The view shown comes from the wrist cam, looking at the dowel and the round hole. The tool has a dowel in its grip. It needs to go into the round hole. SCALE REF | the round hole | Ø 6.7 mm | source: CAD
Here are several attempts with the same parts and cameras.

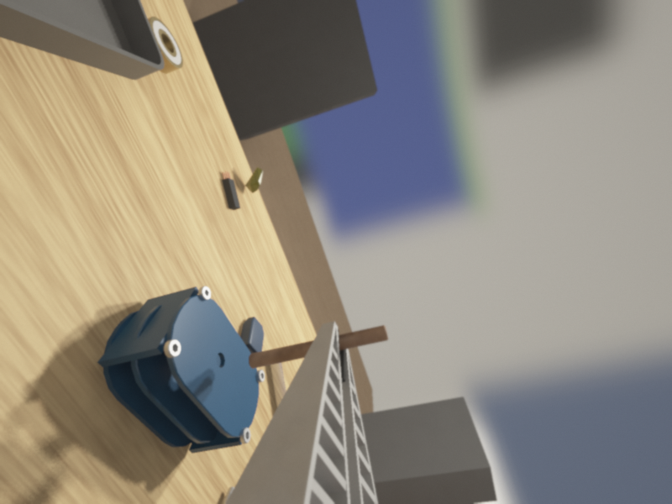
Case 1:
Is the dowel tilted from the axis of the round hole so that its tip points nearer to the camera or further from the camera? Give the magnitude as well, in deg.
3 degrees nearer
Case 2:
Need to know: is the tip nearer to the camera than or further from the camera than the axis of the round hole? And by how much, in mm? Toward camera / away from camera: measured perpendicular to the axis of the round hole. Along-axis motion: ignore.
0.9 mm further
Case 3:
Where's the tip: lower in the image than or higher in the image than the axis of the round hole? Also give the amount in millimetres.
3.3 mm lower
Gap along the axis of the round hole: 14.2 mm

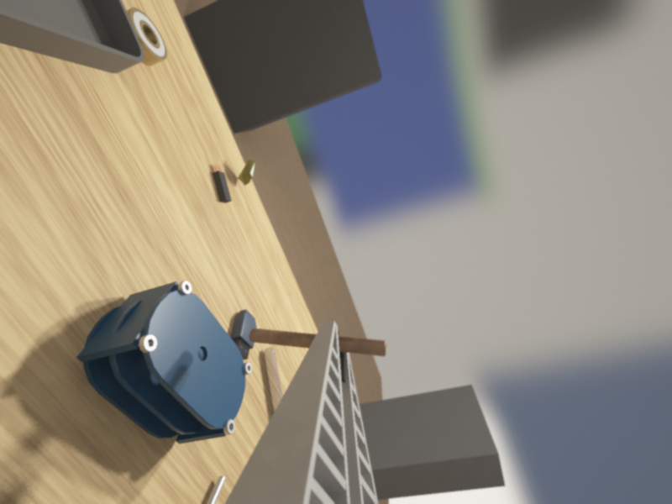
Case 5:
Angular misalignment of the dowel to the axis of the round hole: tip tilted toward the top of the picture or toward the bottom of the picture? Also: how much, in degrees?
17 degrees up
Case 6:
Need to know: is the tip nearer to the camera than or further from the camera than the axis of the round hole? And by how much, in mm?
5.8 mm further
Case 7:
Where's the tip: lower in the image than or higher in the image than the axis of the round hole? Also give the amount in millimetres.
3.1 mm higher
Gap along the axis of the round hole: 22.6 mm

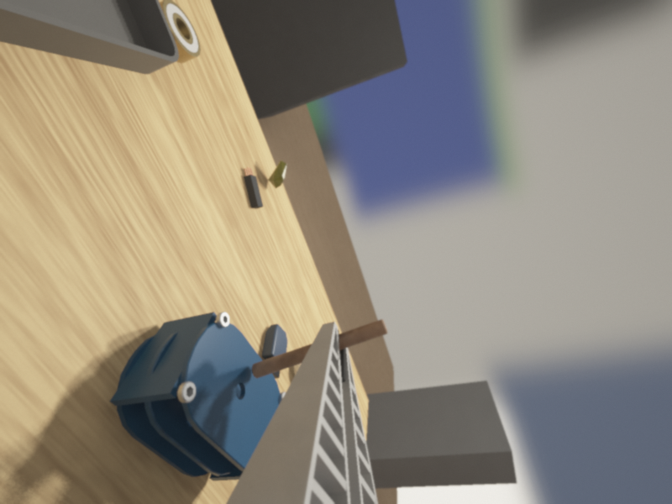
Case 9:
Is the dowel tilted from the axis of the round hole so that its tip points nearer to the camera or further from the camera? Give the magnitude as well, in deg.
5 degrees nearer
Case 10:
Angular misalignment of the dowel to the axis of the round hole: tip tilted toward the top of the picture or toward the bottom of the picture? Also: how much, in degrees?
10 degrees down
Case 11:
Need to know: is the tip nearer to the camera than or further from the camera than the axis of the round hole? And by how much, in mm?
7.2 mm further
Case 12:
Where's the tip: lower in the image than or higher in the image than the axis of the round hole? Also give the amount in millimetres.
7.2 mm higher
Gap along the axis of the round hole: 2.6 mm

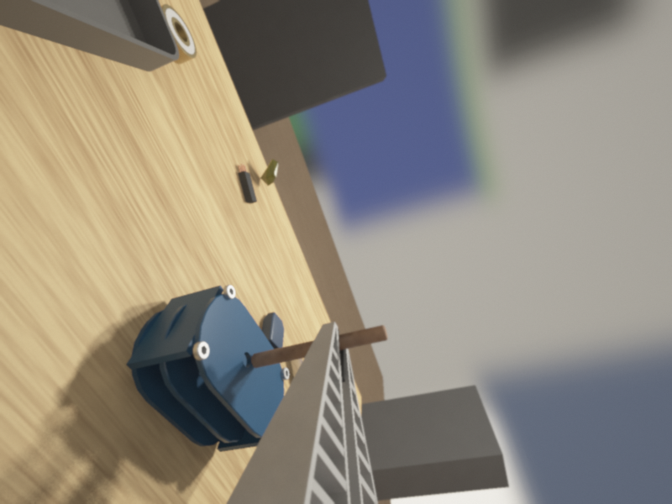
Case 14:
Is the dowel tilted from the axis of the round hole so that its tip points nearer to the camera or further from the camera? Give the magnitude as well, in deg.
0 degrees
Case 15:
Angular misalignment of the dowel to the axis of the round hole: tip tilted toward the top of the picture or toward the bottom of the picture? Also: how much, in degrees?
0 degrees
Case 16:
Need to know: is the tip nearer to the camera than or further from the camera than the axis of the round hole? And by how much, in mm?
4.4 mm further
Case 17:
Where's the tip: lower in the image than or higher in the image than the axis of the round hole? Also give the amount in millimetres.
1.2 mm lower
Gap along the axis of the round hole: 1.0 mm

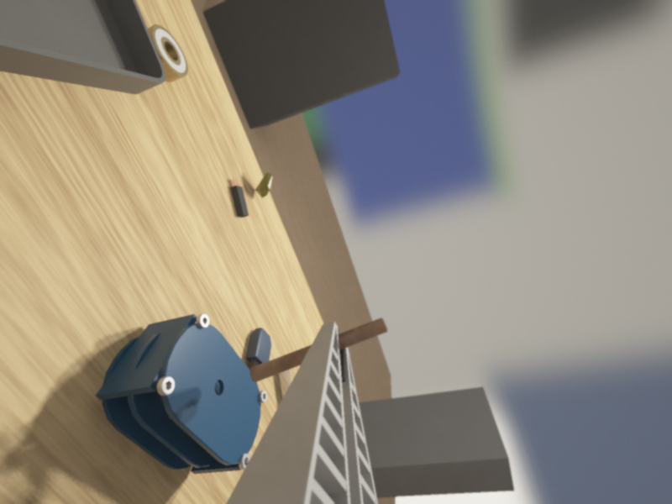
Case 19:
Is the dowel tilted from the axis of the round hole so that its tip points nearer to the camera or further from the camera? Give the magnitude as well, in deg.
10 degrees nearer
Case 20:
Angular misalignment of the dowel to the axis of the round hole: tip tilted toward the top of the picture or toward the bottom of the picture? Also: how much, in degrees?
11 degrees down
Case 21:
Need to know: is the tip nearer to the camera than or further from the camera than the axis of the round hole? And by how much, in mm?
2.6 mm nearer
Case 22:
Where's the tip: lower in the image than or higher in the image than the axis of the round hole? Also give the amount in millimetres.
2.9 mm higher
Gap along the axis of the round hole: 19.0 mm

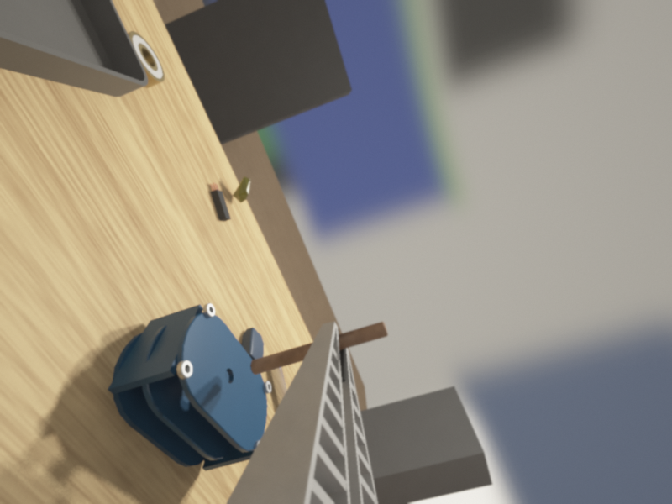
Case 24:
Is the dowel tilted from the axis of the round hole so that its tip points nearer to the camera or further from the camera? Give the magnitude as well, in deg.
0 degrees
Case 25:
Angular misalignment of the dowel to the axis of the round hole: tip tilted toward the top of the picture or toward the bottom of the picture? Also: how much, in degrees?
0 degrees
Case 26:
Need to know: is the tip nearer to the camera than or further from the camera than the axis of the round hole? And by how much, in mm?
1.4 mm nearer
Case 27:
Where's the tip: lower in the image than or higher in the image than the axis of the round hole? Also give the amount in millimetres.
0.4 mm higher
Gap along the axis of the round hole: 12.6 mm

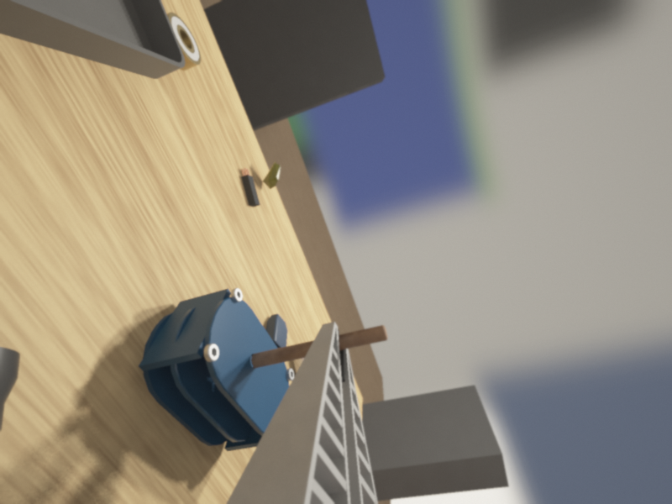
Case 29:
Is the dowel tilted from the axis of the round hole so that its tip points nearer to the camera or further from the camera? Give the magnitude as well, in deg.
0 degrees
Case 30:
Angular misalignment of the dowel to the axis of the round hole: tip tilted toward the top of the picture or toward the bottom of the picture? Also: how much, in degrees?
0 degrees
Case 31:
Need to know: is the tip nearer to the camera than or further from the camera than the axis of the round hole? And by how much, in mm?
0.0 mm
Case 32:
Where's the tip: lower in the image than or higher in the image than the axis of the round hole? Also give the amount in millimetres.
0.0 mm
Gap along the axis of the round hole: 0.1 mm

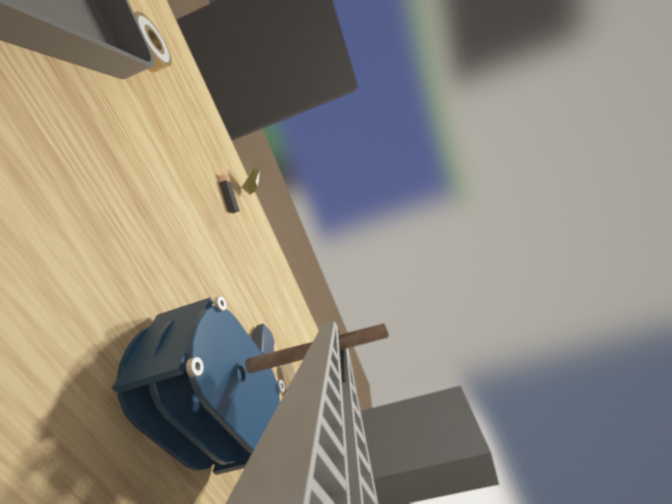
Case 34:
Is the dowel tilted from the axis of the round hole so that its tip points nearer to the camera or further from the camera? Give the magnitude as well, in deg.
12 degrees nearer
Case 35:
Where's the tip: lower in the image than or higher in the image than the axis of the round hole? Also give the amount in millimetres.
2.4 mm higher
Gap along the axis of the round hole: 3.2 mm
